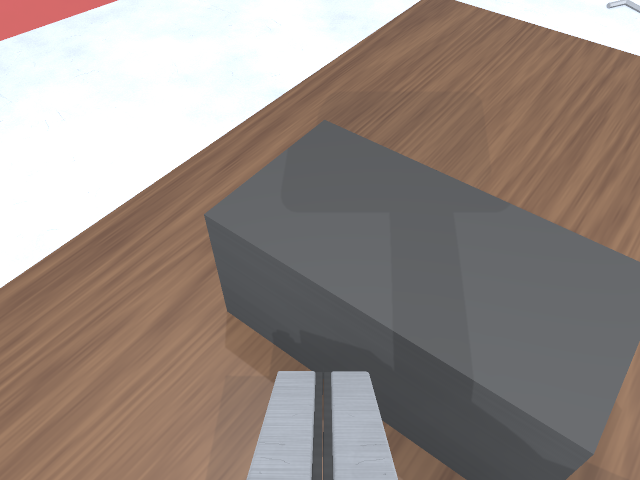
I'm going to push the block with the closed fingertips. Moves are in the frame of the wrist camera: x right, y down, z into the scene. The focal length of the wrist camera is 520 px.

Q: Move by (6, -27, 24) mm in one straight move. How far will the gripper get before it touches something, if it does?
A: About 13 mm
